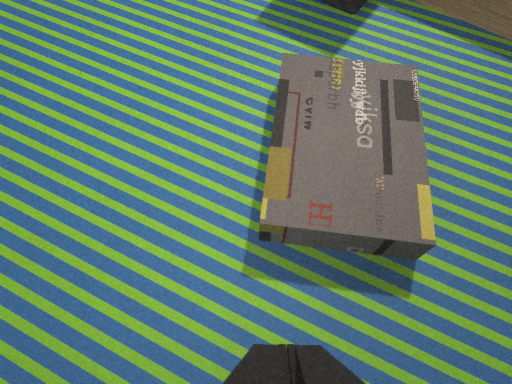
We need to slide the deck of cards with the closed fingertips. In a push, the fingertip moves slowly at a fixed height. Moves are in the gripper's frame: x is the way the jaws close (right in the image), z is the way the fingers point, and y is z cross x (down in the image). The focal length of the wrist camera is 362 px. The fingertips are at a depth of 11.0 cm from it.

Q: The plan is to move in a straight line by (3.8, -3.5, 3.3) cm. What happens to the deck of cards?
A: It slides, and turns counterclockwise by about 15° (seen from above).

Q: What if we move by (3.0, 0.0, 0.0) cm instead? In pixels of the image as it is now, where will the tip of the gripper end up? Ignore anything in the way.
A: (384, 353)

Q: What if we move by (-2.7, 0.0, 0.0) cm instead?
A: (196, 350)
